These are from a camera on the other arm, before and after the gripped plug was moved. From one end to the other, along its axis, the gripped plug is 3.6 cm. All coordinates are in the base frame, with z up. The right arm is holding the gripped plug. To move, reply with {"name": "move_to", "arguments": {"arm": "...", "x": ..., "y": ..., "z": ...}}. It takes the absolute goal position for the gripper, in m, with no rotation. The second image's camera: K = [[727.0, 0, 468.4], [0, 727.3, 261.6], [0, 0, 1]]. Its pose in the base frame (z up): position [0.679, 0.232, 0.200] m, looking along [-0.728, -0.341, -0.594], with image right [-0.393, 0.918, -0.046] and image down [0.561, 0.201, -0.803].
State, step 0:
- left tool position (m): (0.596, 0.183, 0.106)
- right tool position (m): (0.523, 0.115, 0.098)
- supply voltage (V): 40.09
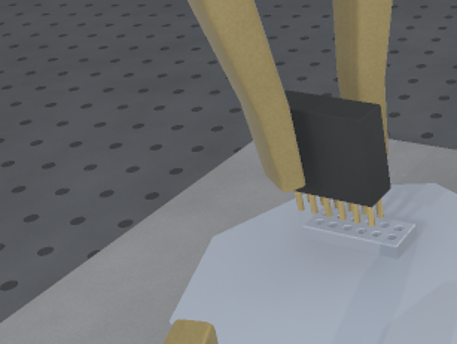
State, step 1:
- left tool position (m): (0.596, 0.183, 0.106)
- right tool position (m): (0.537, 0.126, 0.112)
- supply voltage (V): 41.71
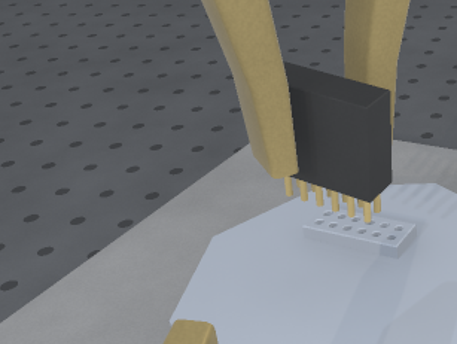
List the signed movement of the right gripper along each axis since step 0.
(0.014, 0.011, 0.014)
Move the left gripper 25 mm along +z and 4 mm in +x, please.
{"name": "move_to", "arguments": {"arm": "left", "x": 0.600, "y": 0.183, "z": 0.131}}
